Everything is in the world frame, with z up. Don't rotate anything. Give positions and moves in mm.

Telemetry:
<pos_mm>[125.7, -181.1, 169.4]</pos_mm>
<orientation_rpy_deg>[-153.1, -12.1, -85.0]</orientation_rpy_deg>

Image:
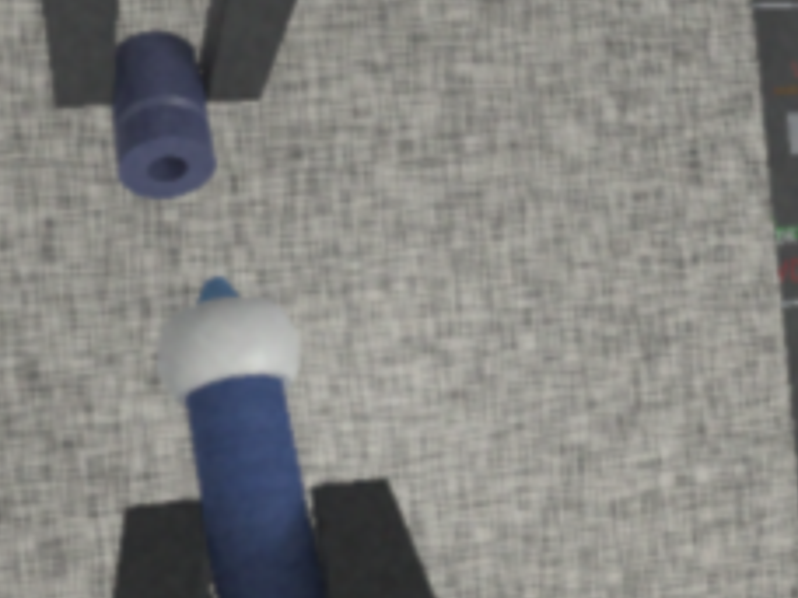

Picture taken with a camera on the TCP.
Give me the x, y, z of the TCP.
[125.7, -181.1, 169.4]
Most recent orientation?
[-153.1, -12.1, -85.0]
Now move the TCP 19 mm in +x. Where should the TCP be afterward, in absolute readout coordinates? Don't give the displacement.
[144.7, -181.1, 169.4]
